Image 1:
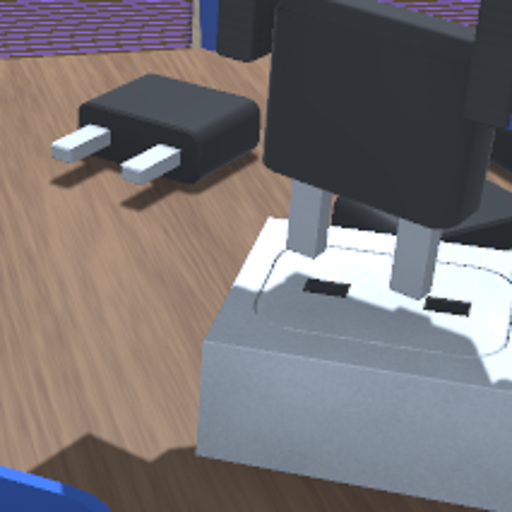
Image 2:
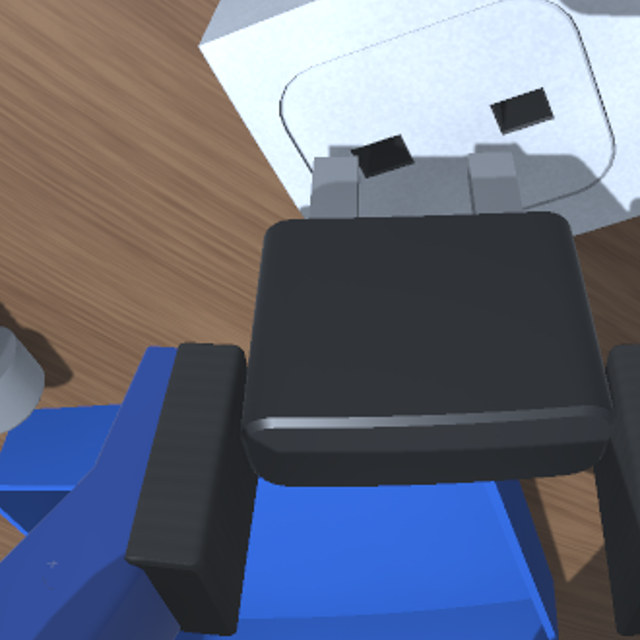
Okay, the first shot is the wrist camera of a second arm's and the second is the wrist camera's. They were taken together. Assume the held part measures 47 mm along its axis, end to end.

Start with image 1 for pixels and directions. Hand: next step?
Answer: Tilt the held part's tail end 4 degrees away from the camera, pivoting on its tip. Turn it 22 degrees counterclockwise, as seen from its tail end. Move the held part 5.9 mm right and 0.7 mm toward the camera. Then guide it straight in.
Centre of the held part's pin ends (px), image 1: [356, 271]
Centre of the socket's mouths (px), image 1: [386, 296]
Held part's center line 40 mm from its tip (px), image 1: [384, 64]
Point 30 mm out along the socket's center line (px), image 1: [407, 142]
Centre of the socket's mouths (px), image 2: [451, 134]
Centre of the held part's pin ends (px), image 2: [413, 163]
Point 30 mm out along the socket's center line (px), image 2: [457, 281]
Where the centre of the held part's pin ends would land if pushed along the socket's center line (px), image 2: [413, 146]
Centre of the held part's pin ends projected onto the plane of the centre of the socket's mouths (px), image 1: [354, 291]
